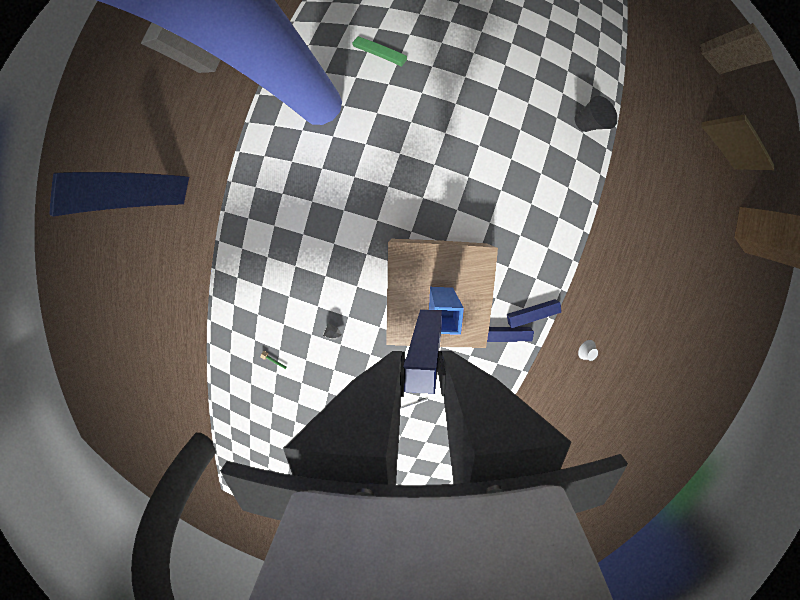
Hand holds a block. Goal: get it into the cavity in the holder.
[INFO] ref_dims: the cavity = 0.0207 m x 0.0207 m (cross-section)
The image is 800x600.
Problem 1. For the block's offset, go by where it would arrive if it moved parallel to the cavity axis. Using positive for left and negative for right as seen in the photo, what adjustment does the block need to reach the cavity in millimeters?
-14 mm

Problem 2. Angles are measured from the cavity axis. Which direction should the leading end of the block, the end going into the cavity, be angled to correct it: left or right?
left

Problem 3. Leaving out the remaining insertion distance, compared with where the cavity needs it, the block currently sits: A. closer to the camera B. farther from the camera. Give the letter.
A
